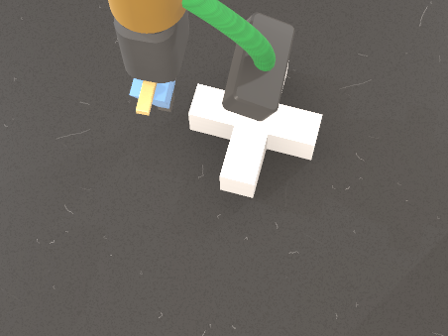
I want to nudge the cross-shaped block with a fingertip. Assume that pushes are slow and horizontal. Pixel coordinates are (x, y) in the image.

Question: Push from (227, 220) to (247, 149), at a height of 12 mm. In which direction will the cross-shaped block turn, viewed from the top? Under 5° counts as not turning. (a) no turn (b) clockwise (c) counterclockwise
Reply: a
